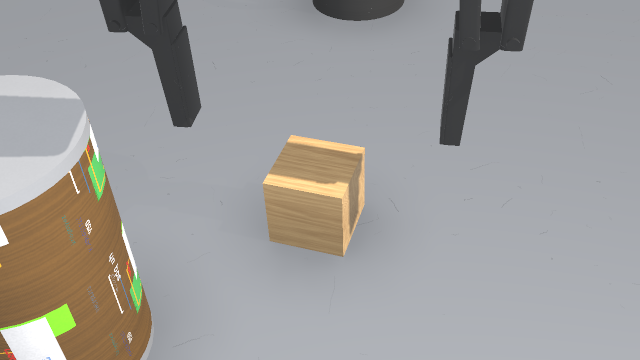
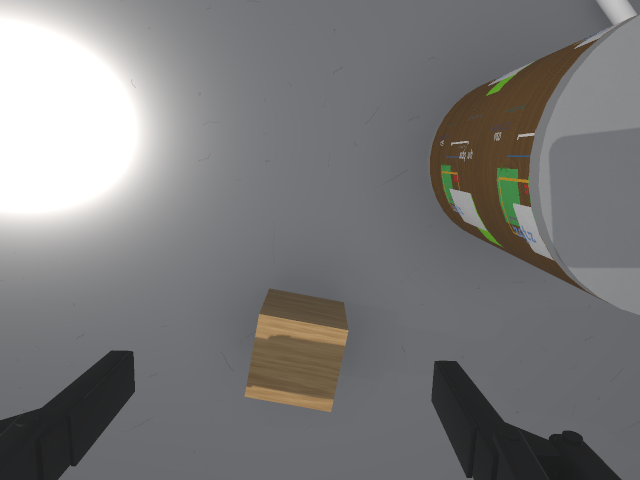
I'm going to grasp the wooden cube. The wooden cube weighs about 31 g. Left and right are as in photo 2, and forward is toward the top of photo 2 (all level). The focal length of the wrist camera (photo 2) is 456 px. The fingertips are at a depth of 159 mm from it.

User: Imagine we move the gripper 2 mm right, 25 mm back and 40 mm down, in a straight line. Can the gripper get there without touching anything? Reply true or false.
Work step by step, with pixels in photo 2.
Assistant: Path of the gripper's tip: (283, 376) to (295, 386)
Height above the table: 67 mm to 27 mm
Nothing is in the way.
Answer: true

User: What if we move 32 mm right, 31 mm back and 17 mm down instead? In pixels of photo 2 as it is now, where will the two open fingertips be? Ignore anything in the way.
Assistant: (237, 424) and (498, 431)

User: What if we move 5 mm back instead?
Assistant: (135, 386) and (432, 395)

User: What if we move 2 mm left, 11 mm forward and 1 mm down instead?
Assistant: (127, 340) and (428, 350)

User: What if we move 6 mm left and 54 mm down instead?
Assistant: (166, 318) and (390, 325)

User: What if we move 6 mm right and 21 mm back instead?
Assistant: (157, 426) and (448, 435)

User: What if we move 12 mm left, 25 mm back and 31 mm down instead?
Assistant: (139, 391) and (383, 399)

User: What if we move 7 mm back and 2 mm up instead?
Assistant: (134, 392) and (432, 401)
